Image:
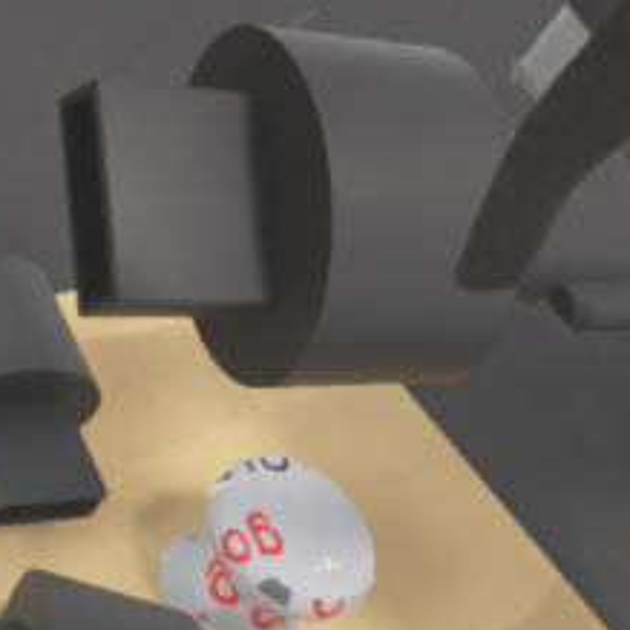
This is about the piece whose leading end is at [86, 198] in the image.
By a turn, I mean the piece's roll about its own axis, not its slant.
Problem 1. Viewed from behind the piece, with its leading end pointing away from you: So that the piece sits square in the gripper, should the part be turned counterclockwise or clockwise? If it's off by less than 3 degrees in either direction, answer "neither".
Clockwise
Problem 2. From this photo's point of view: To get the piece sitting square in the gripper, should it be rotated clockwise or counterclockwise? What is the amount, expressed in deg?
Counterclockwise, 30 degrees
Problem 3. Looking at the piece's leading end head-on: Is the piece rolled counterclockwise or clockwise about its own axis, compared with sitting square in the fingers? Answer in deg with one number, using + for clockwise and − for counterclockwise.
+30
